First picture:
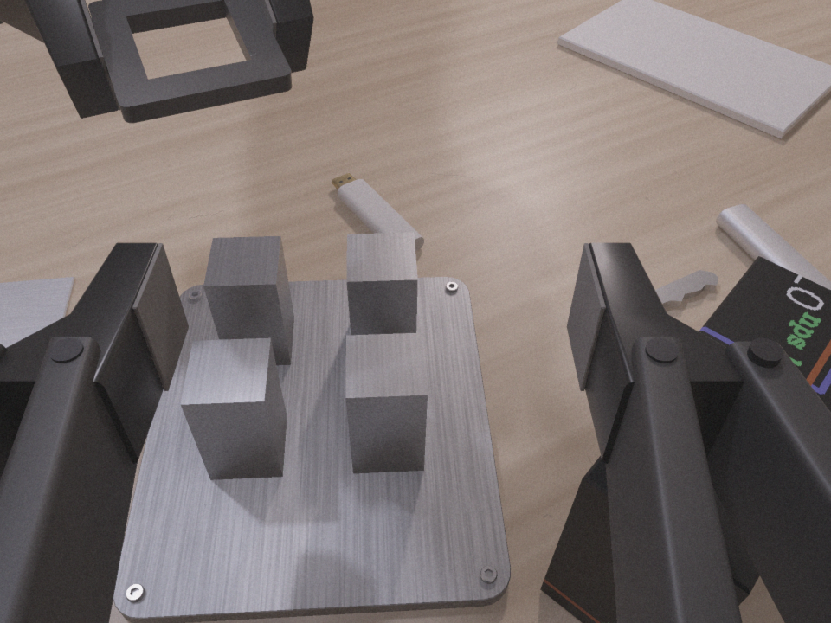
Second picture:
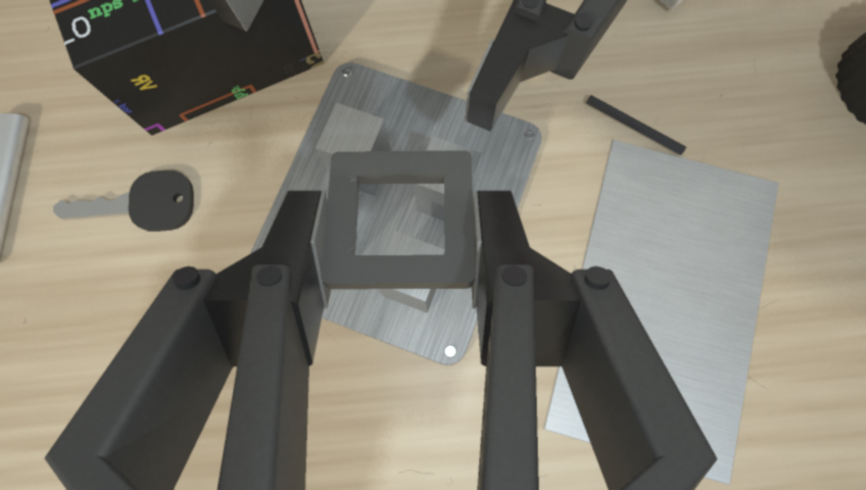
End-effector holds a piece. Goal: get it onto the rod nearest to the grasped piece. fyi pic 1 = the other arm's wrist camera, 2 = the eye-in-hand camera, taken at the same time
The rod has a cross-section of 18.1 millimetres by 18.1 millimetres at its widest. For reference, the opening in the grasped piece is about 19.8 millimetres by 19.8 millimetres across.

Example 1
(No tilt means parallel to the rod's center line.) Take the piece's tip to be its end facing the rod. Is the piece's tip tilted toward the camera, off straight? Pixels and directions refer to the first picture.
No.
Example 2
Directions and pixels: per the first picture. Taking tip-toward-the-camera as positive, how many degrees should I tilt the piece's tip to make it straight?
10 degrees
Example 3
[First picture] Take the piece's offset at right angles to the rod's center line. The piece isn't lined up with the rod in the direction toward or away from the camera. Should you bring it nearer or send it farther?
Nearer
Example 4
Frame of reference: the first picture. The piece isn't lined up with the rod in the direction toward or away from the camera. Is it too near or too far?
Too far
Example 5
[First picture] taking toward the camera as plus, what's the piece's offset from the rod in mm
-1.1 mm
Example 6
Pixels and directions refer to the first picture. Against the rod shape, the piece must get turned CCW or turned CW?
CW
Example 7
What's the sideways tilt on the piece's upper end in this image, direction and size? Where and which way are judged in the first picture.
Right, 2°
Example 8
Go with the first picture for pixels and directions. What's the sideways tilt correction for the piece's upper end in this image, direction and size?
Left, 2°
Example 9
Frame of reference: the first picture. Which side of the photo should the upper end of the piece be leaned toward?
The left.
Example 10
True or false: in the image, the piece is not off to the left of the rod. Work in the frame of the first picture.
False
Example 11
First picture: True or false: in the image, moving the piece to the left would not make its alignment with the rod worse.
False
